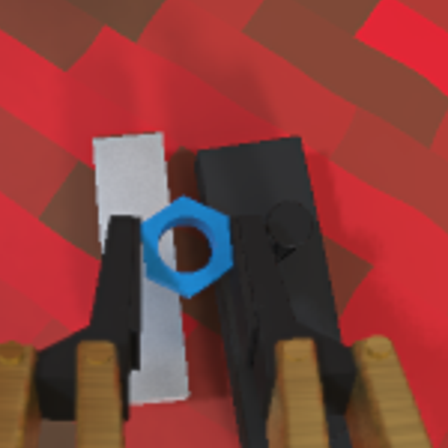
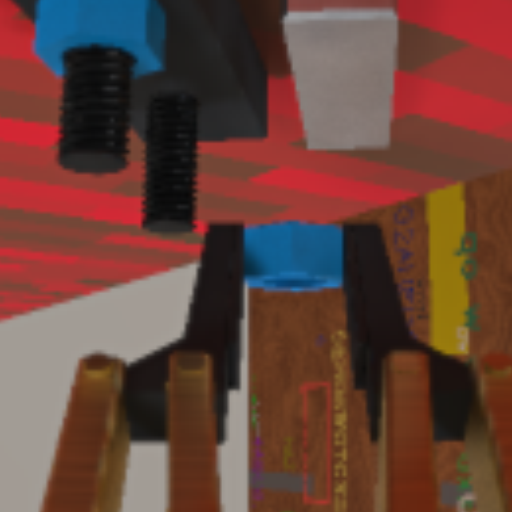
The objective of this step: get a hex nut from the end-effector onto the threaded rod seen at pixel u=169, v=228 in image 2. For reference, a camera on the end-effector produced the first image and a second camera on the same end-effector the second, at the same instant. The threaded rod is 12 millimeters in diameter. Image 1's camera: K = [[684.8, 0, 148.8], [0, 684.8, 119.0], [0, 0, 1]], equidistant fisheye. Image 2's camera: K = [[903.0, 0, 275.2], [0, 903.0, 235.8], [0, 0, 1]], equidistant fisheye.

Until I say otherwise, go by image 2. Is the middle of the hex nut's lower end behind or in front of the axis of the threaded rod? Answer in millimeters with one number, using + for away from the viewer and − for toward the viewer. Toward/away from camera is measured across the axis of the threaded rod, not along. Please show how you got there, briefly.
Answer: Image 2: leading end at (293,232), threaded rod at (169,228)
Image 1: leading end at (184,251), threaded rod at (290,223)
Let g be the gap along the axis, d the offset away from image 2's camera, and s the offset to the right in image 2
s ≈ 25.6 mm
In image 2 it looks 0.1 mm out along the axis: 0.98 g + 0.21 d - 0.01 s = 0.1
In image 1 it looks -12.5 mm across the axis (down is positive): -0.7 d - 0.71 s = -12.5
Solving: g = 2.1 mm, d = -8.1 mm
=> -8.1
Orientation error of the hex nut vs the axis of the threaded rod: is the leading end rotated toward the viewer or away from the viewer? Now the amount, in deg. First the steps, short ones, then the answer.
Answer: If it were straight, the hex nut would be seen about 78° from end-on
It's seen about 78° from end-on
Its tail end leans 78 - 78 = 0°
=> 0°
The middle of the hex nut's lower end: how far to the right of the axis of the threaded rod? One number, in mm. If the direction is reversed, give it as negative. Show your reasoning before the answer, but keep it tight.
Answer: Leading end at (293,232), threaded rod at (169,228)
Gap along the axis ≈ 2.3 mm
Pushed straight on, it lands at (293,221)
Its miss has a component of 124.7 px to the right
Scale that way ≈ 4.86 px/mm
Offset = 124.7 / 4.86 = 25.7 mm
=> +25.7
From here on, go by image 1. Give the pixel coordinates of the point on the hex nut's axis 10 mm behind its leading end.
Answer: (186,244)
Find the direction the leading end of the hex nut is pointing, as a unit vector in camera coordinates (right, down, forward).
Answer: [0.00, 0.34, 0.94]
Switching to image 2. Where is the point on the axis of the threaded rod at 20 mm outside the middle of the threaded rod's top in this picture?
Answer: (167,323)
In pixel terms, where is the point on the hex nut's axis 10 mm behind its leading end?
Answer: (294,281)
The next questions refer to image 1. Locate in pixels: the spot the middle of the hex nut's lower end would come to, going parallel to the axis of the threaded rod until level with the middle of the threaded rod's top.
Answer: (184,253)
